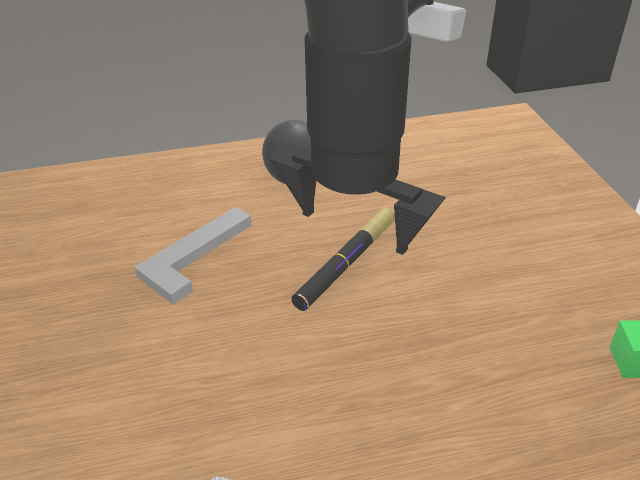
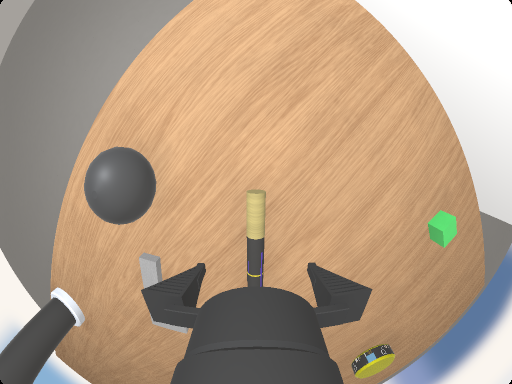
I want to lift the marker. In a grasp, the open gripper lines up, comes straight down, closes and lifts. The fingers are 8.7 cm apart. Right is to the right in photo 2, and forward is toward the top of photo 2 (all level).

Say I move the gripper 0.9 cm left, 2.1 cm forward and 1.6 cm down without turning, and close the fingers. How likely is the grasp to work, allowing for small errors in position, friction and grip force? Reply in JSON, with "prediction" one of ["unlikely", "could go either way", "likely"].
{"prediction": "unlikely"}

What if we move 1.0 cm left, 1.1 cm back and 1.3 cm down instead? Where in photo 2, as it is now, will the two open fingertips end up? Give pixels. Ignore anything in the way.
(199, 268) and (291, 269)

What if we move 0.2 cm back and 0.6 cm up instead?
(204, 272) and (308, 272)
